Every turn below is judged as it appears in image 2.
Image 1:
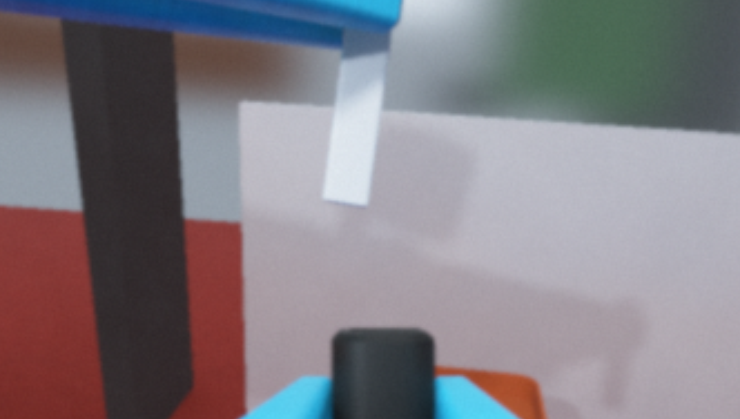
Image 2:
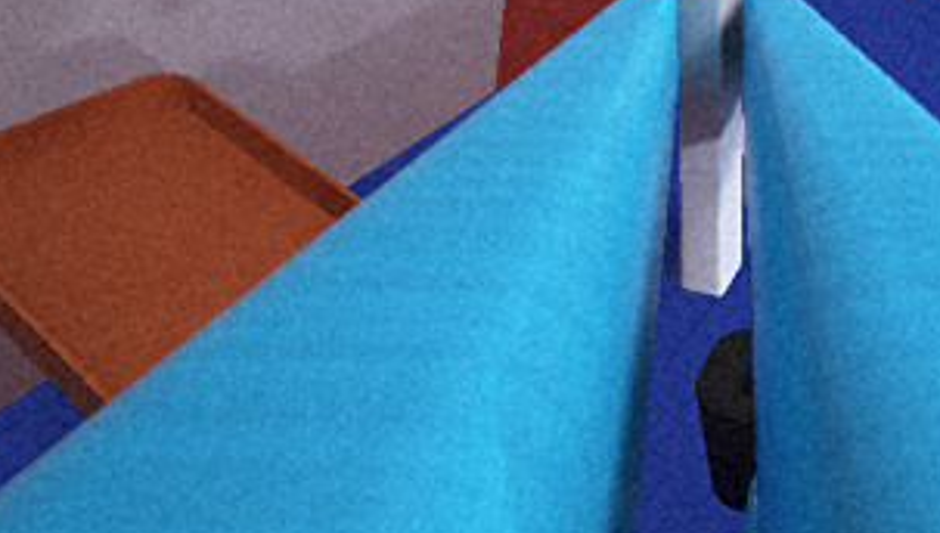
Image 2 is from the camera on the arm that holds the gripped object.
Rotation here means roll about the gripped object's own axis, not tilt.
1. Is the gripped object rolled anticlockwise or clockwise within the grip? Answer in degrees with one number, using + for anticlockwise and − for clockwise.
-20
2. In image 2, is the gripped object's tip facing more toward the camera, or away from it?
Away
